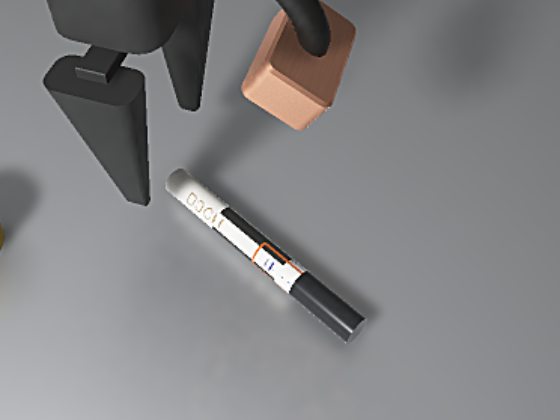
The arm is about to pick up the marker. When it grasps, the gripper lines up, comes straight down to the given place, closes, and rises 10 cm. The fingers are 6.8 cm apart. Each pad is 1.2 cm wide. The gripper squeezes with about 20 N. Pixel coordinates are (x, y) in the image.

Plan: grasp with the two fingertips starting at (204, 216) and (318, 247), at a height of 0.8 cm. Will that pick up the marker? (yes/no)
no
